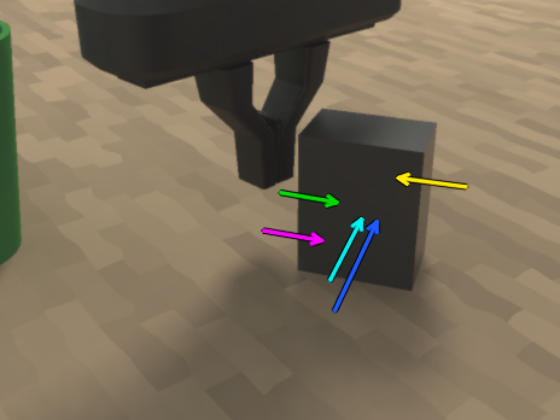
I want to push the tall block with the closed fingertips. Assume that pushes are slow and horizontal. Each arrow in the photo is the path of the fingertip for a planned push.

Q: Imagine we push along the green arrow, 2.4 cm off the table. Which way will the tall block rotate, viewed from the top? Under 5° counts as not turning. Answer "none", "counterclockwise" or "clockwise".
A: clockwise
